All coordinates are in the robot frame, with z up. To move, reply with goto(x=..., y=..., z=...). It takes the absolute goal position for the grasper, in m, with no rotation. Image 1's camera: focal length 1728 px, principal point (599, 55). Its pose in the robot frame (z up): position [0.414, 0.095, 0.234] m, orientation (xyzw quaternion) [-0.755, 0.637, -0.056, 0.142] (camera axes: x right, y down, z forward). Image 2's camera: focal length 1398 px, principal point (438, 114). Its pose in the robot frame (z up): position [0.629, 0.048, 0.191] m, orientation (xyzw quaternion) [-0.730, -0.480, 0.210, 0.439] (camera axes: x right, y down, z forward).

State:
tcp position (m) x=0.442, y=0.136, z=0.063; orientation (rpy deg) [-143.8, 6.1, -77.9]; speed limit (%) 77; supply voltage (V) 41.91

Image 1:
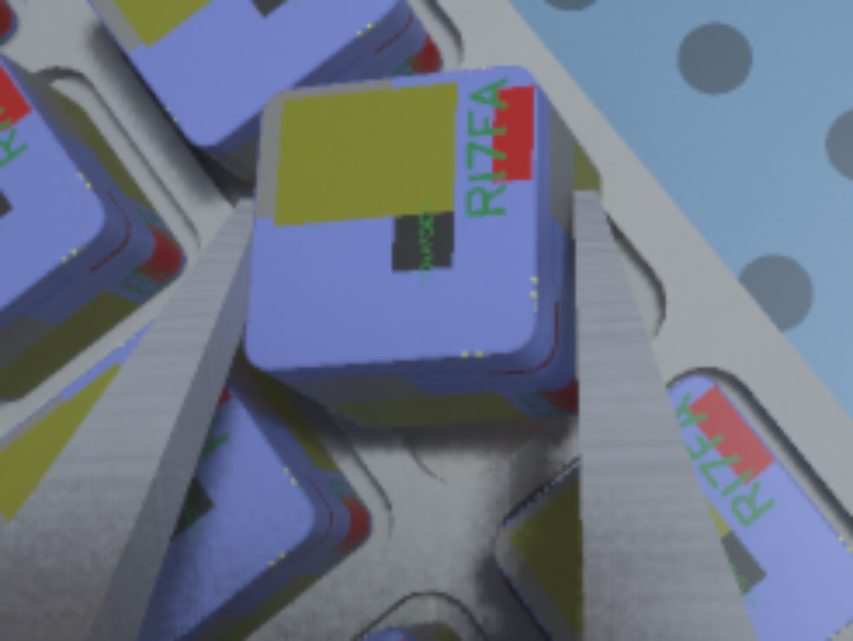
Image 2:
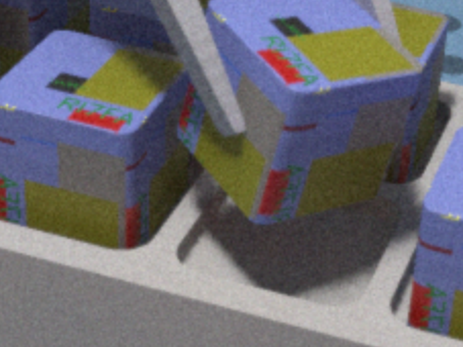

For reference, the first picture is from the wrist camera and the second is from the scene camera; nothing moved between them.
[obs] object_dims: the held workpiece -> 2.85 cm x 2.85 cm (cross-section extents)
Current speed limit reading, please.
77%
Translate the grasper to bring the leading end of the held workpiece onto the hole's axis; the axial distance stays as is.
goto(x=0.444, y=0.139, z=0.063)
